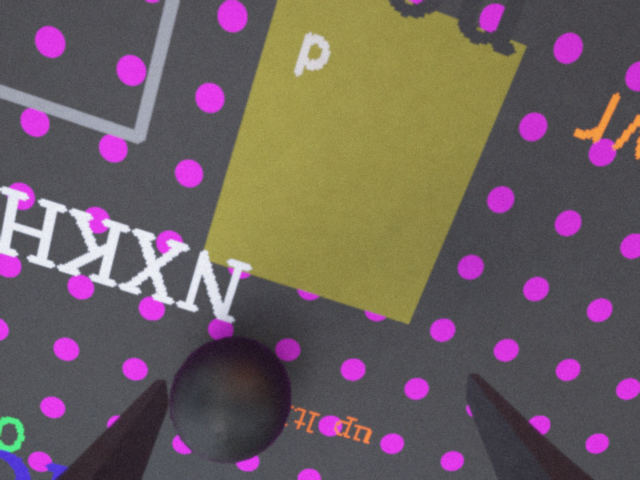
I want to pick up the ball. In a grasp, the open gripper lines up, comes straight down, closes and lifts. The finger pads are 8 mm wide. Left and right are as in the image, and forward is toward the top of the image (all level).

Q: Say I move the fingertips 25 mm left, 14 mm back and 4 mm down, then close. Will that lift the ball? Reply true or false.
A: false
